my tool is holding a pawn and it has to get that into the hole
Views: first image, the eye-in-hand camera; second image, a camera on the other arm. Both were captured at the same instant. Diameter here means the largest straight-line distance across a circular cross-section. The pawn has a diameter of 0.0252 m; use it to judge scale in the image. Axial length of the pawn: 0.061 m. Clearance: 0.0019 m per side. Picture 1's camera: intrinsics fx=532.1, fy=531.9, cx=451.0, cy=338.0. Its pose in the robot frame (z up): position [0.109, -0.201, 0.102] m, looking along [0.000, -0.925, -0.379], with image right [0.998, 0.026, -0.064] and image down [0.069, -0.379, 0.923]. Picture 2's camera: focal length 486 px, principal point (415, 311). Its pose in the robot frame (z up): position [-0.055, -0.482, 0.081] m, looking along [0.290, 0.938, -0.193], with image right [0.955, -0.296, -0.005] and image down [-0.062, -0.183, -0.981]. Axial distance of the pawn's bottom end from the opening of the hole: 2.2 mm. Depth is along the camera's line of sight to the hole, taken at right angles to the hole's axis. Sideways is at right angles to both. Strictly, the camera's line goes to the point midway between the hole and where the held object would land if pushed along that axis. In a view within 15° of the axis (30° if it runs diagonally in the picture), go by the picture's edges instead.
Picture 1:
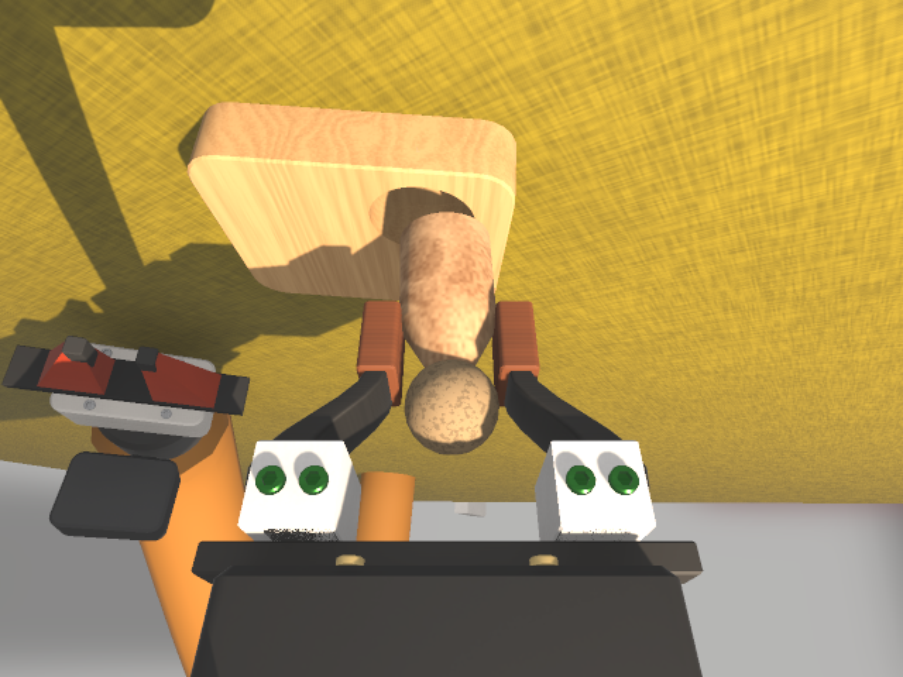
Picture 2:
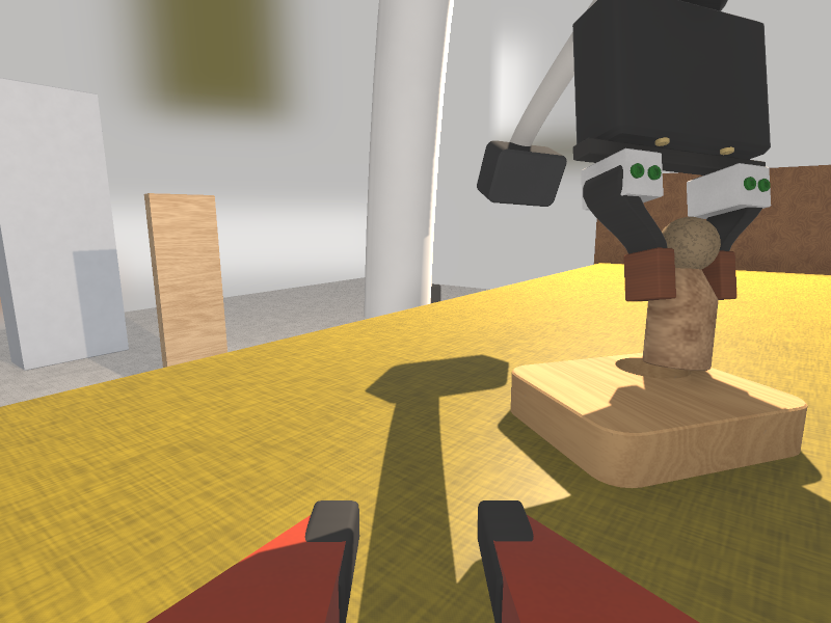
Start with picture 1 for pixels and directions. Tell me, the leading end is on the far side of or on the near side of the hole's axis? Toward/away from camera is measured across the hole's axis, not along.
far side
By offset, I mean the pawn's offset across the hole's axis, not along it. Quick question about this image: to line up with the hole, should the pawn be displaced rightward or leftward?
It should be displaced leftward.
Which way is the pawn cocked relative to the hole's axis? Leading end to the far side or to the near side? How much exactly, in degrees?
5.8° to the far side
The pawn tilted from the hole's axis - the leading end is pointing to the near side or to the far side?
far side
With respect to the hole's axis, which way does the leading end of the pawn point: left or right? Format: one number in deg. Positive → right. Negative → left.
-5.4
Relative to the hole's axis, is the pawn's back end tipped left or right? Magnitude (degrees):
5.4° right
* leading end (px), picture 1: (444, 240)
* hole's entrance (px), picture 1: (422, 220)
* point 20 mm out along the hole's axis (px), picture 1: (415, 285)
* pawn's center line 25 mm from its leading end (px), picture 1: (448, 317)
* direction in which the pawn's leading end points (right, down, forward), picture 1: [-0.04, -0.89, 0.46]
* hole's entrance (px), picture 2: (651, 367)
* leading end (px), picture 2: (675, 364)
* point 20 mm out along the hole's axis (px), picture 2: (656, 321)
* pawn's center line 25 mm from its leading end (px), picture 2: (681, 304)
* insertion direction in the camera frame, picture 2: [0.01, 0.98, 0.19]
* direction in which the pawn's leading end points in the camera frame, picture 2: [-0.06, 1.00, 0.07]
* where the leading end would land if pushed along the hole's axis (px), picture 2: (675, 369)
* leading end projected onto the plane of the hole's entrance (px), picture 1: (445, 234)
